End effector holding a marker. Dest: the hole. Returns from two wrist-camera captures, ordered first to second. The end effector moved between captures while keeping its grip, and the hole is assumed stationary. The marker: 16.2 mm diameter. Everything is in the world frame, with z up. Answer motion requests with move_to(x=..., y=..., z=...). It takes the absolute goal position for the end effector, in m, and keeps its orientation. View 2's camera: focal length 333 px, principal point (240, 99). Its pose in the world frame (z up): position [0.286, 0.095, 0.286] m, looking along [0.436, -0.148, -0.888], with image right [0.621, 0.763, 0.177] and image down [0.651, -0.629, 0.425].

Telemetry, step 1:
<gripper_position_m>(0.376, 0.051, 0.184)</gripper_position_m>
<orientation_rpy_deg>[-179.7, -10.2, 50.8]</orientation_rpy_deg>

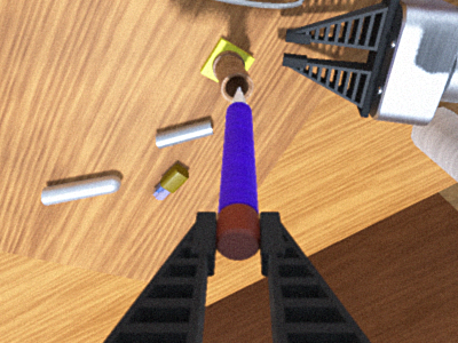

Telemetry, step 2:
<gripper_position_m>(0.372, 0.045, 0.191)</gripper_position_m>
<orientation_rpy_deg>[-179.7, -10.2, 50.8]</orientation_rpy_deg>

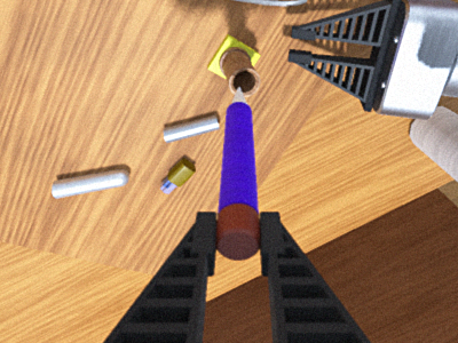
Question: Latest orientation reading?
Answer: [-179.7, -10.2, 50.8]

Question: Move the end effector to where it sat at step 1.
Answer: move_to(x=0.376, y=0.051, z=0.184)
